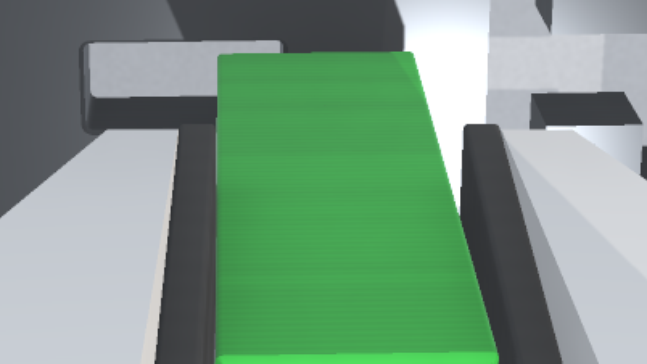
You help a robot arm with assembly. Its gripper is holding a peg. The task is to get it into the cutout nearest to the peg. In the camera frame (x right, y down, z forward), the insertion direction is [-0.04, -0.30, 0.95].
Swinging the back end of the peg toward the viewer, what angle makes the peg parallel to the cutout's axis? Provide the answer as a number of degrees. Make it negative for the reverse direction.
0.0
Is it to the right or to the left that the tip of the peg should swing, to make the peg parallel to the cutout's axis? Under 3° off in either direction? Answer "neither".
neither
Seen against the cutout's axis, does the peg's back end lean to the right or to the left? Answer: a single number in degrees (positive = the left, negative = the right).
0.8
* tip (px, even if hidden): (315, 89)
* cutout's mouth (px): (184, 86)
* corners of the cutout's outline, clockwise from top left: (82, 44), (283, 41), (283, 128), (85, 131)
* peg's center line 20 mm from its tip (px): (330, 207)
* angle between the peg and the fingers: 3.3°
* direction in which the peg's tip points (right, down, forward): [-0.03, -0.30, 0.95]
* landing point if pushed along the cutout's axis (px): (313, 80)
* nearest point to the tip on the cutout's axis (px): (184, 95)
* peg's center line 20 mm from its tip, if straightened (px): (334, 207)
